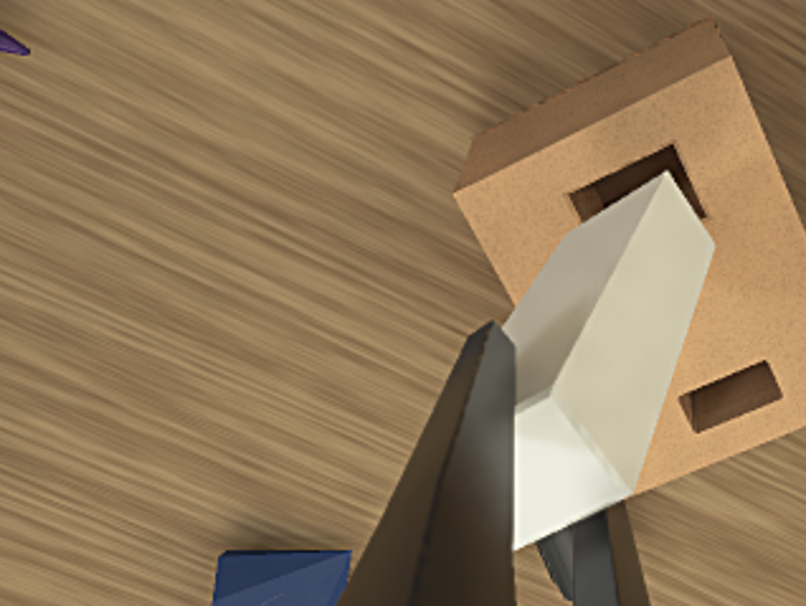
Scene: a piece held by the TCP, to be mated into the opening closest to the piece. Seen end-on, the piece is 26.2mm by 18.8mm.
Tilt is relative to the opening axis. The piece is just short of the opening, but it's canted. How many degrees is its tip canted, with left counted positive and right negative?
-11.6°

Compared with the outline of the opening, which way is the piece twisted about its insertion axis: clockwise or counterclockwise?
It's twisted counterclockwise.

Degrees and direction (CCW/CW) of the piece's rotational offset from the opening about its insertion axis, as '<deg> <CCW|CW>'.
9.0 CCW
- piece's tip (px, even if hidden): (640, 237)
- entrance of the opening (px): (637, 206)
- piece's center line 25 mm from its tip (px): (619, 280)
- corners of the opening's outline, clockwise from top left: (567, 195), (673, 144), (707, 218), (603, 265)
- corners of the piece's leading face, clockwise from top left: (572, 233), (666, 175), (710, 242), (616, 296)
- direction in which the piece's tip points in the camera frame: [0.24, -0.47, 0.85]
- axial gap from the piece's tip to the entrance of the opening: 21 mm
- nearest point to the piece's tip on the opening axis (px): (640, 237)
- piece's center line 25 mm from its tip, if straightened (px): (645, 281)
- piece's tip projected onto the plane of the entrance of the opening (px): (637, 207)
